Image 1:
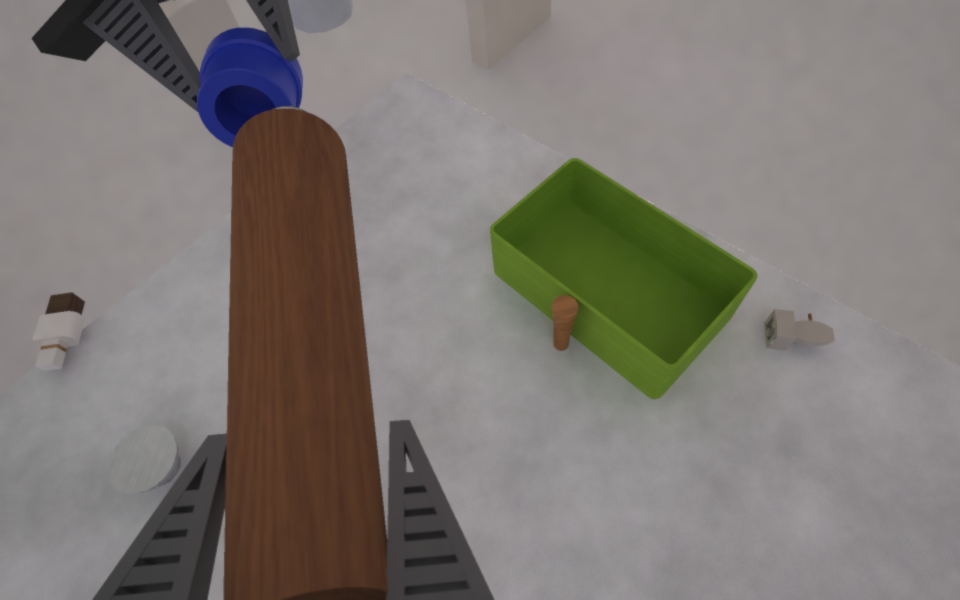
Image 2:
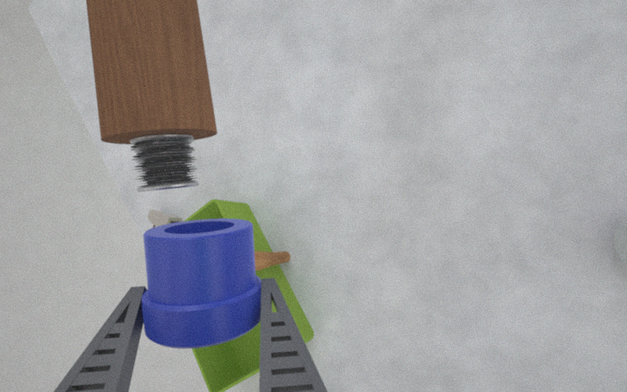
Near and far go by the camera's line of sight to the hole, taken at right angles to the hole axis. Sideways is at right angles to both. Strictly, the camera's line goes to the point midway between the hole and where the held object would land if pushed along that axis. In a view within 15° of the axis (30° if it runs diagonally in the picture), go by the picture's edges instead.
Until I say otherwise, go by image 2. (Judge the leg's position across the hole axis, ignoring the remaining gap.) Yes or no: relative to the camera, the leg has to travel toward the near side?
Yes
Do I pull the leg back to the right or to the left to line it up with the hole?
right
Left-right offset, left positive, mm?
7 mm
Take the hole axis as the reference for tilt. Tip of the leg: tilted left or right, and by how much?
Right by 3°
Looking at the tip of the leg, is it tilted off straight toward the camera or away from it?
Toward
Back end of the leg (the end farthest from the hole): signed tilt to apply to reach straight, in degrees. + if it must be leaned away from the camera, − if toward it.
-3°
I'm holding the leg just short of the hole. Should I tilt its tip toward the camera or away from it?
Away from the camera.
